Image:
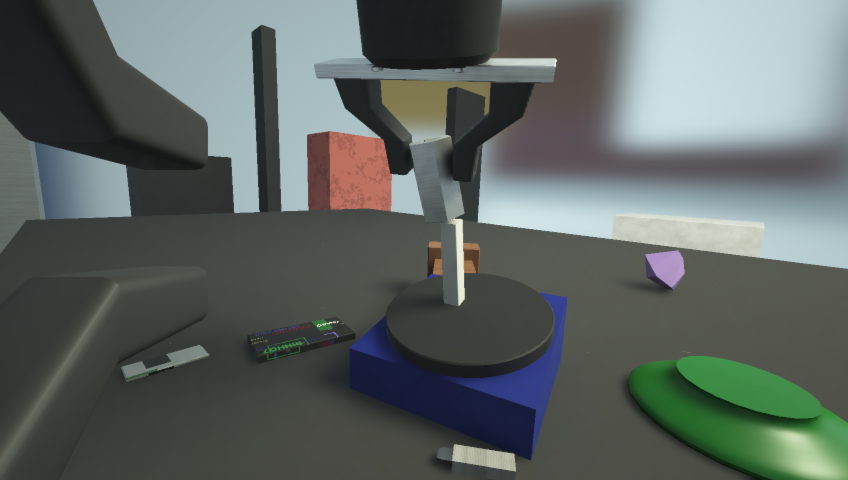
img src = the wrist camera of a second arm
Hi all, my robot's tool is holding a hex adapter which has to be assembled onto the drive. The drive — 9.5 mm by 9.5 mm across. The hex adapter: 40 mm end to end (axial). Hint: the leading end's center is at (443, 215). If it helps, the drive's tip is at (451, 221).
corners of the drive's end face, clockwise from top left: (439, 222), (446, 218), (462, 219), (455, 224)
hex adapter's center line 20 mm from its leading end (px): (436, 179)
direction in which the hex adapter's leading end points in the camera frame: [0.21, 0.91, 0.35]
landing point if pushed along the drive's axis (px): (444, 221)
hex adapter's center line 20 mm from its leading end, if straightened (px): (442, 178)
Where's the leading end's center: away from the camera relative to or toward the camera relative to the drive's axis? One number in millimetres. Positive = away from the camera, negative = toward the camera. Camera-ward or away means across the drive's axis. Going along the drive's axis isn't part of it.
1
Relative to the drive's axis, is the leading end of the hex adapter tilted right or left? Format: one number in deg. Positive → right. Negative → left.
8
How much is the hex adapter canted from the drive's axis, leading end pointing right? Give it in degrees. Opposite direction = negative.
8
